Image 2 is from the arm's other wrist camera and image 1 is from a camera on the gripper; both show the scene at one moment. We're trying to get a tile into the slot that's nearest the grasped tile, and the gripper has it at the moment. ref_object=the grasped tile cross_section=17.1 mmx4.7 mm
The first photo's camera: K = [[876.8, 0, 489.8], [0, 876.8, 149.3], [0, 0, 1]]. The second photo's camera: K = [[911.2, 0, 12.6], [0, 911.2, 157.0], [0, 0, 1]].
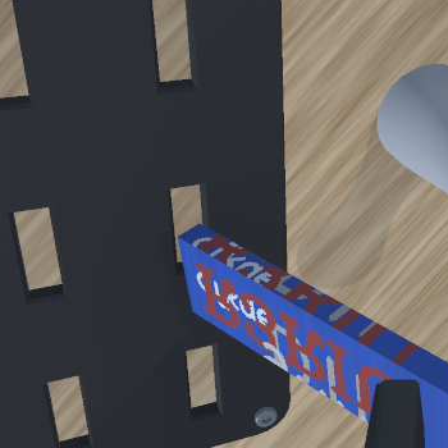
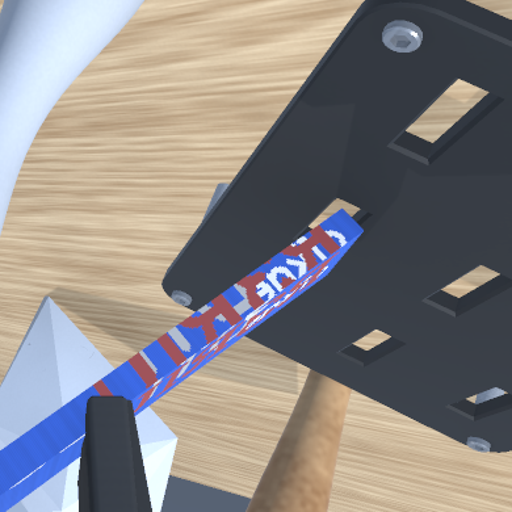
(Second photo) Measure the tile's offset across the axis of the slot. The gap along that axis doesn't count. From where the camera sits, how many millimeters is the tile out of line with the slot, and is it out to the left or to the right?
1.5 mm, to the right

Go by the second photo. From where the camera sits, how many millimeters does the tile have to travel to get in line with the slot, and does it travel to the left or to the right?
1.5 mm, to the left

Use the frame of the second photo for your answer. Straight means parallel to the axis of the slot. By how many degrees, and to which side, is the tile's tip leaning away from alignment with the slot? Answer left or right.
28 degrees, right

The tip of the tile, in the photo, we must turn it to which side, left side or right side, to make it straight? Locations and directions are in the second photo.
left

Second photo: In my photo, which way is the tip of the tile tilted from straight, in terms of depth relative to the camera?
Away from the camera

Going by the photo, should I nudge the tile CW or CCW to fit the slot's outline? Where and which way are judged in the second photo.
Nudge it 5° CW.

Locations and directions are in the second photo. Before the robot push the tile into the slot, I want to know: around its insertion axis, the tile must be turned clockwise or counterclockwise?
Clockwise

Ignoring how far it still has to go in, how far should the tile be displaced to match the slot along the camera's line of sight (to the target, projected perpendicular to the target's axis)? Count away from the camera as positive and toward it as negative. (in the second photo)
+4.5 mm

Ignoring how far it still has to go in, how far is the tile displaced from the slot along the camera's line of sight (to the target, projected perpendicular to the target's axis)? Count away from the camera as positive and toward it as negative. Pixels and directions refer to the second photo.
-4.5 mm

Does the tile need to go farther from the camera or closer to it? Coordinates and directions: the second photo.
Farther from the camera, by 4.5 mm.
